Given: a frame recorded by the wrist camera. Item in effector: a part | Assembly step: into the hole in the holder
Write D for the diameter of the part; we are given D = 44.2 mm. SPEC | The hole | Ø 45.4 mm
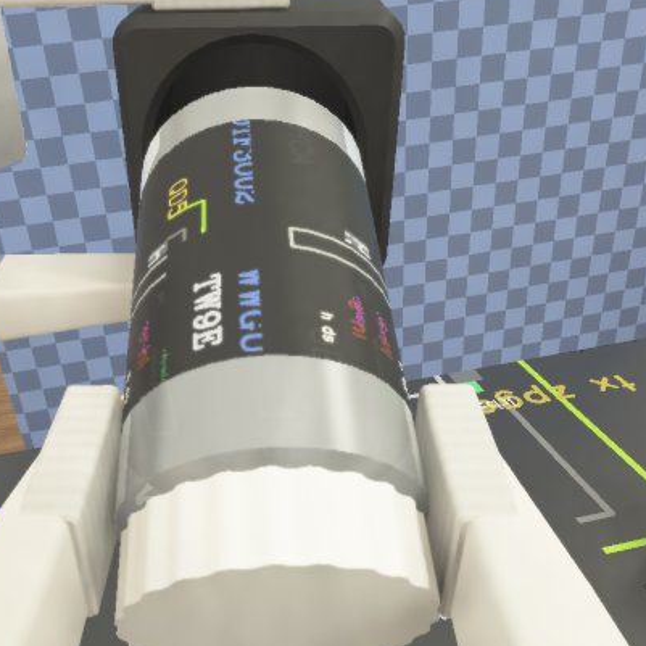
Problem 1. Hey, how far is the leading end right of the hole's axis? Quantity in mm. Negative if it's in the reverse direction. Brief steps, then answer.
Leading end at (252, 181), hole at (254, 157)
Gap along the axis ≈ 14.7 mm
Pushed straight in, it lands at (254, 158)
Its miss has a component of 0.3 px right
Scale that way ≈ 4.56 px/mm
Offset = 0.3 / 4.56 = 0.1 mm
Answer: 0.1
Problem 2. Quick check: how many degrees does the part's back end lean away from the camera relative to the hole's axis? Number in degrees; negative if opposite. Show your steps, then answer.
Leading end at (252, 181)
50 mm back along its center line: (263, 377)
If it were straight, that would be at (243, 292)
The difference has a component of 92.5 px away from the camera
At about 5.59 px/mm, that's 92.5 / 5.59 = 16.5 mm
Its back end leans asin(16.5 / 50) = 19° that way, so its leading end points towards the camera
Answer: 19
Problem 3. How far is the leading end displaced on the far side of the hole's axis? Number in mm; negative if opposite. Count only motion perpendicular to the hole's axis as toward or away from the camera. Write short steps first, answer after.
Leading end at (252, 181), hole at (254, 157)
Gap along the axis ≈ 14.7 mm
Pushed straight in, it lands at (254, 158)
Its miss has a component of 1.8 px away from the camera
Scale that way ≈ 4.56 px/mm
Offset = 1.8 / 4.56 = 0.4 mm
Answer: 0.4
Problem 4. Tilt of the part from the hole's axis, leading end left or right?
left
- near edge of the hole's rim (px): (263, 45)
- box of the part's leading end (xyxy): [152, 91, 351, 253]
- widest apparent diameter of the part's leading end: 198 px
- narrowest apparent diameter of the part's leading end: 162 px
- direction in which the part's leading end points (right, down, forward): [-0.05, -0.81, 0.59]
